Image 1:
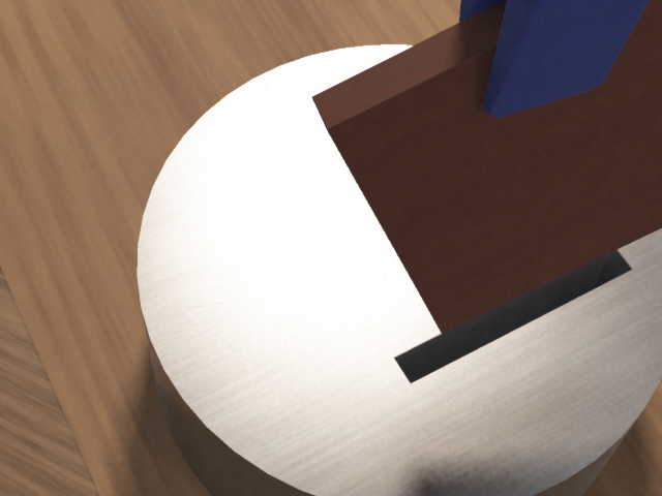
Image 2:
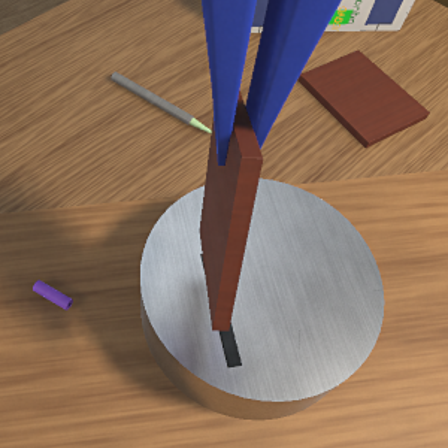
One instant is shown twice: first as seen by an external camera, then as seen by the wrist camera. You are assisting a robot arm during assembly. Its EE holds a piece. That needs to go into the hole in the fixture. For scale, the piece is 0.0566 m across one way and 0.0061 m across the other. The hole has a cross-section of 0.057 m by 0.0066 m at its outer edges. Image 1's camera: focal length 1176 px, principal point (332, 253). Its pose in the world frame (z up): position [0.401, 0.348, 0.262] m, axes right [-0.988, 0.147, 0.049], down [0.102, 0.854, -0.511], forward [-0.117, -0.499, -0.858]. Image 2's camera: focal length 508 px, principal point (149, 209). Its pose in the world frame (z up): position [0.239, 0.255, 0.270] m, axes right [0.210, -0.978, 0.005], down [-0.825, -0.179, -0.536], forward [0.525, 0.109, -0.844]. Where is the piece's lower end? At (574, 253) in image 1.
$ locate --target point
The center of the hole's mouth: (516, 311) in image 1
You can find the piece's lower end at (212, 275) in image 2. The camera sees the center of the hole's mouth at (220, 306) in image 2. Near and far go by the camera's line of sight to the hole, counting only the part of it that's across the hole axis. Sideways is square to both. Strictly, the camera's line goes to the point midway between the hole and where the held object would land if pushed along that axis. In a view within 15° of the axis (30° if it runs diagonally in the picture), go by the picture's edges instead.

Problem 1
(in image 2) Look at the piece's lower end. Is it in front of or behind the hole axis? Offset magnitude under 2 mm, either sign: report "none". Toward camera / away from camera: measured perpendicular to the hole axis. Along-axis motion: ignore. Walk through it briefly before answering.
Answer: Image 2: leading end at (212, 275), hole at (220, 306)
Image 1: leading end at (574, 253), hole at (516, 311)
Let g be the gap along the axis, d the offset away from image 2's camera, and s the offset to the right in image 2
s ≈ -6.8 mm
In image 2 it looks 10.7 mm out along the axis: 0.39 g + 0.92 d + 0.03 s = 10.7
In image 1 it looks 13.8 mm out along the axis: 0.5 g - 0.36 d + 0.79 s = 13.8
Solving: g = 35.9 mm, d = -3.4 mm
So: In front
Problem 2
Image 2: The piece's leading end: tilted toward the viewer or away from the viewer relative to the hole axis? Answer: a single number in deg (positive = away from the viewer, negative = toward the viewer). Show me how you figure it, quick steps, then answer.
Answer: If it were straight, the piece would be seen about 26° from end-on
It's seen about 45° from end-on
Its top leans 45 - 26 = 19° away from the viewer, so its leading end points toward the viewer
So: -19
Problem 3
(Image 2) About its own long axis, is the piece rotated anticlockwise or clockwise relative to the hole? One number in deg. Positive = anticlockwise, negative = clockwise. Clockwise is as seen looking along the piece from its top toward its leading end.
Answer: -9
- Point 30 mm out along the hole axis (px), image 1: (545, 238)
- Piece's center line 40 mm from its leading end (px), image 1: (548, 147)
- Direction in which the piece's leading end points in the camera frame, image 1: [0.28, 0.41, 0.87]
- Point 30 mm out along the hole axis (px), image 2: (228, 279)
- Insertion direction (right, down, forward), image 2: [0.00, 0.54, 0.84]
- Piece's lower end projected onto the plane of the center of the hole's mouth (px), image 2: (204, 308)
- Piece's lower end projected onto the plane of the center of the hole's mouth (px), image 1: (535, 340)
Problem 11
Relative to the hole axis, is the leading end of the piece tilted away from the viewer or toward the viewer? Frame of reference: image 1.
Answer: Away
